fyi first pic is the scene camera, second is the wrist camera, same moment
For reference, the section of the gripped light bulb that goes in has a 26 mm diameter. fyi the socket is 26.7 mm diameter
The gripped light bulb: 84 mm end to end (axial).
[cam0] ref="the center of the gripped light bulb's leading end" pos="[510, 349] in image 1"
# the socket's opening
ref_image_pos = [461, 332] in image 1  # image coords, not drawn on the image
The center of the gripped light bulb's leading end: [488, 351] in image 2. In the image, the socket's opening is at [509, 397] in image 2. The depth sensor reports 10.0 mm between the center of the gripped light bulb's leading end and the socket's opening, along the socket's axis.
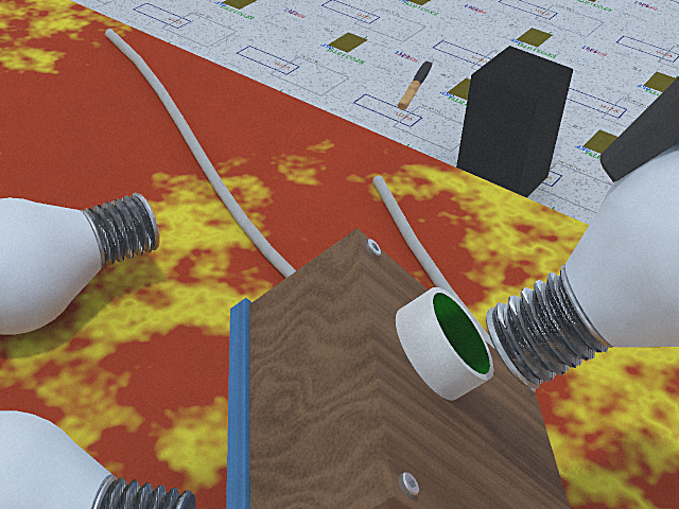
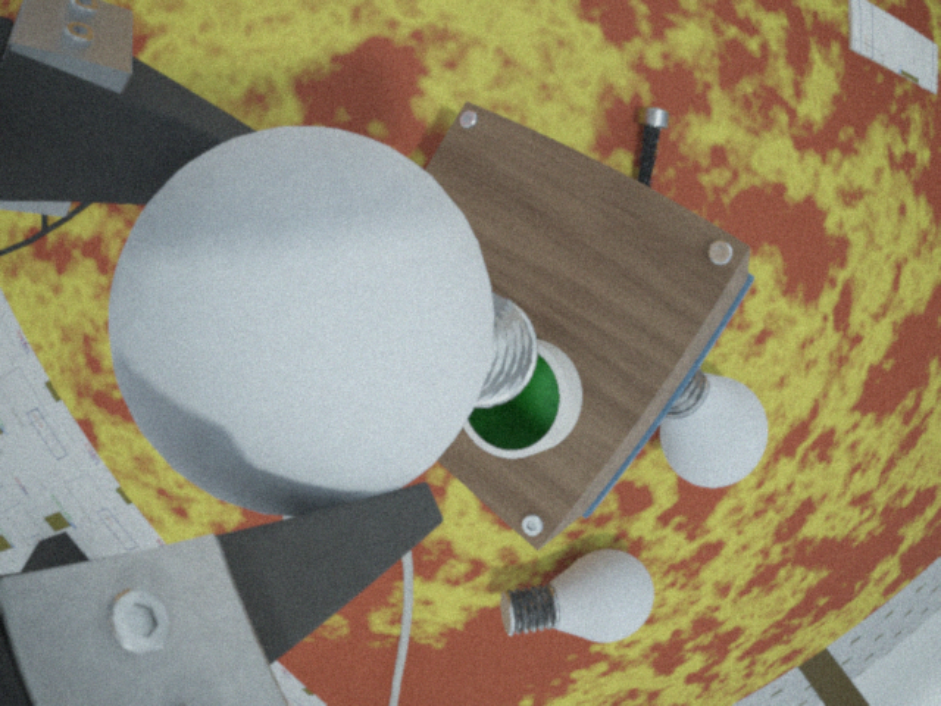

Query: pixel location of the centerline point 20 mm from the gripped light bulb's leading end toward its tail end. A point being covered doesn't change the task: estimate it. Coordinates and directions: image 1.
[573, 314]

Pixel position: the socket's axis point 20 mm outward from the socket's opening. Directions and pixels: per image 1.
[520, 296]

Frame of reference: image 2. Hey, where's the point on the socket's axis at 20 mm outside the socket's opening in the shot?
[469, 401]

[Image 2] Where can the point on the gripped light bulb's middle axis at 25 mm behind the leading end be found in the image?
[428, 341]

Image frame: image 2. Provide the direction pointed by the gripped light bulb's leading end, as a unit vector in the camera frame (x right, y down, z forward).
[0.49, 0.07, 0.87]

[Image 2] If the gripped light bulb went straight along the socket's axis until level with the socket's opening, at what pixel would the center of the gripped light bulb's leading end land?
[506, 352]

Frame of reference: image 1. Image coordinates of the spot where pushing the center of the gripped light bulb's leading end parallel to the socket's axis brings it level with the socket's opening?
[481, 366]

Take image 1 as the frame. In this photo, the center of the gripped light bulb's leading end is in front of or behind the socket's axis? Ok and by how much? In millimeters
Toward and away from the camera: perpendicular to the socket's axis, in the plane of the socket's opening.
1.5 mm in front

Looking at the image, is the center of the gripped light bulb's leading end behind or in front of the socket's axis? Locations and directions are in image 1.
In front

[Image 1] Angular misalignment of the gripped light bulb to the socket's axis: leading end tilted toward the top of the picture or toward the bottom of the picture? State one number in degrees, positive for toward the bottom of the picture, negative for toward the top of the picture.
-2

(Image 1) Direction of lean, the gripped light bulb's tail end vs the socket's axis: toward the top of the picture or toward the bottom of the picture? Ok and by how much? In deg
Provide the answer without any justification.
2° down

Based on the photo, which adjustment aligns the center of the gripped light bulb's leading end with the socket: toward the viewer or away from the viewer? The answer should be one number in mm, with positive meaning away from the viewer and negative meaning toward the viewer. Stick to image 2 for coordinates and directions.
-0.5
